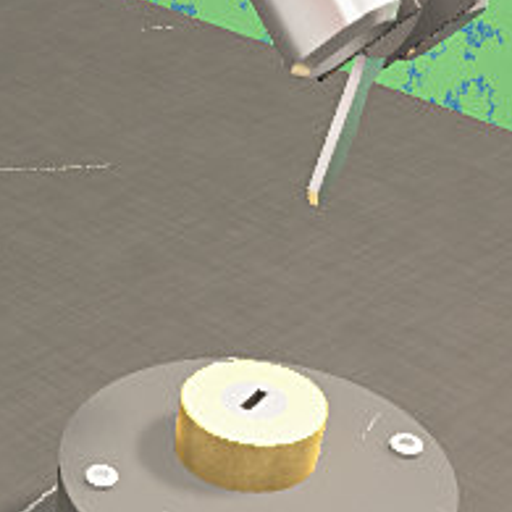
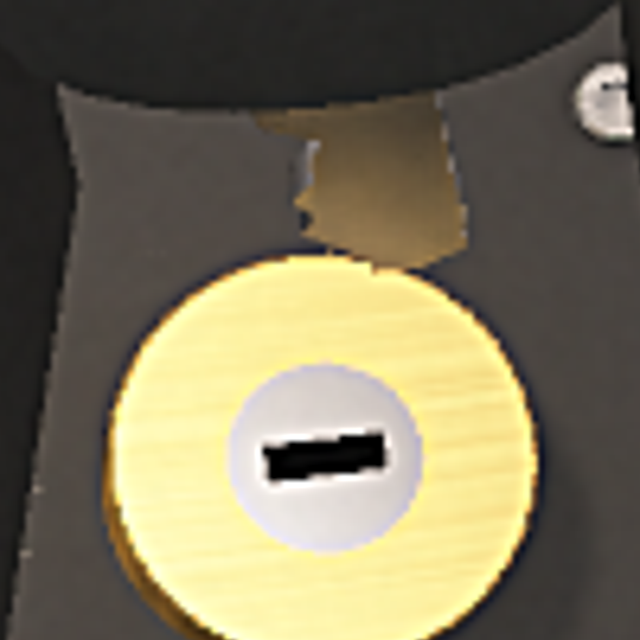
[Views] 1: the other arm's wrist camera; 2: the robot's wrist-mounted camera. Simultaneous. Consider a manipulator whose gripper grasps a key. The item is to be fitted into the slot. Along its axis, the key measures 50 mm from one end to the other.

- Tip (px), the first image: [316, 203]
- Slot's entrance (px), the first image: [254, 400]
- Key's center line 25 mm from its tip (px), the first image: [367, 67]
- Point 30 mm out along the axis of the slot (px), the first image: [277, 271]
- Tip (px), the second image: [394, 253]
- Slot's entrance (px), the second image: [325, 457]
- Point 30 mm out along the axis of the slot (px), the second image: [390, 384]
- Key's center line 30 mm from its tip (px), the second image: [330, 46]
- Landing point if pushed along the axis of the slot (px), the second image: [296, 397]
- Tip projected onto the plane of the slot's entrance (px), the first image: [276, 404]
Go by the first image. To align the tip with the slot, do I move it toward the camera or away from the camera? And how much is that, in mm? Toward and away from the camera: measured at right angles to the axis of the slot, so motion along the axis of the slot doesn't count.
Away, 0.5 mm
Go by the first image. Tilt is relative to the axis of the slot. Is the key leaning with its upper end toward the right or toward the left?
Its upper end is leaning toward the right.
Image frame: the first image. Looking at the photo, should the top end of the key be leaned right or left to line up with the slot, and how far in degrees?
Left, 9°
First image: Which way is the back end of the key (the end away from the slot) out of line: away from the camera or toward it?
Away from the camera
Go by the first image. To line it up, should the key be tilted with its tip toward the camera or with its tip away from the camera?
Tilt it 10° with its tip away from the camera.
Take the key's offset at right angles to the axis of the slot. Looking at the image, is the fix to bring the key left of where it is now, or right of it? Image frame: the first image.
The fix is to bring it left.
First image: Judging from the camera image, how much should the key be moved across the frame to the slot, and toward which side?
4.6 mm toward the left
